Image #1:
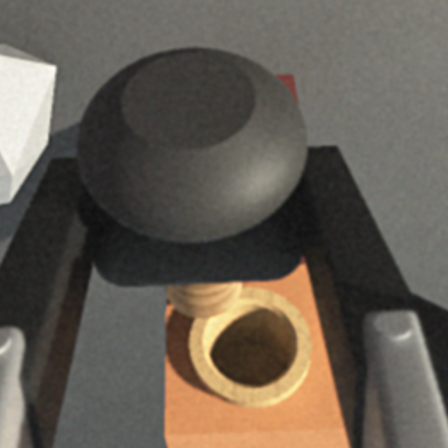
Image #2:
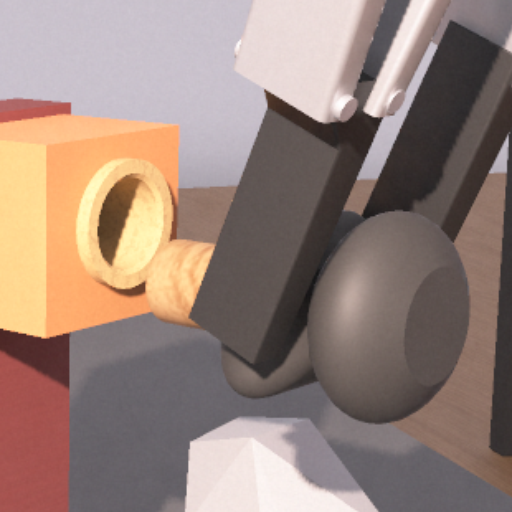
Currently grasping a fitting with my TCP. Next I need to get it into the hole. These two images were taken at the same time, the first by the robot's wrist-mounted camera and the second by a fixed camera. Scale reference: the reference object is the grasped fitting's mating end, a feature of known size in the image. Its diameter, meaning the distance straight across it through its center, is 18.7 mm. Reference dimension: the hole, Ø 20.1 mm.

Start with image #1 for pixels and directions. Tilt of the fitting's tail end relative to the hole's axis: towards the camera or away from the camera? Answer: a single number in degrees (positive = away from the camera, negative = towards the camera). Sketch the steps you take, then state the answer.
Tip at (203, 284)
50 mm back along its center line: (192, 153)
If it were straight, that would be at (192, 153)
The difference has a component of 0.0 px towards the camera
At about 4.04 px/mm, that's 0.0 / 4.04 = 0.0 mm
Its tail end leans asin(0.0 / 50) = 0° that way
Final answer: 0
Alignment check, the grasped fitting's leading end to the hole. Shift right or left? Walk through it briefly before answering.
Tip at (203, 284), hole at (250, 341)
Gap along the axis ≈ 2.9 mm
Pushed straight in, it lands at (203, 290)
Its miss has a component of 44.8 px left
Scale that way ≈ 4.2 px/mm
Offset = 44.8 / 4.2 = 10.7 mm
Final answer: right
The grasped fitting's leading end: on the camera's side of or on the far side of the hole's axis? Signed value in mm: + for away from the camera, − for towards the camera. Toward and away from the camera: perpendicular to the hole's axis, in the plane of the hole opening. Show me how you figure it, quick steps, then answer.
Image #1: tip at (203, 284), hole at (250, 341)
Image #2: tip at (171, 280), hole at (131, 224)
Let g be the gap along the axis, d the offset away from image #1's camera, and s the offset to the right in image #1
s ≈ -10.7 mm
In image #1 it looks 12.7 mm out along the axis: 0.42 g + 0.9 d + 0.07 s = 12.7
In image #2 it looks 10.6 mm out along the axis: 0.78 g + 0.13 d - 0.62 s = 10.6
Solving: g = 2.8 mm, d = 13.6 mm
Final answer: +13.6
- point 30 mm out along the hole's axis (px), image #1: (251, 275)
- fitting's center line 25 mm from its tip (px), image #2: (265, 296)
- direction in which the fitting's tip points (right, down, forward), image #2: [-0.67, -0.16, 0.73]
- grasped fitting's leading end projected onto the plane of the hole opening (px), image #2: (160, 278)
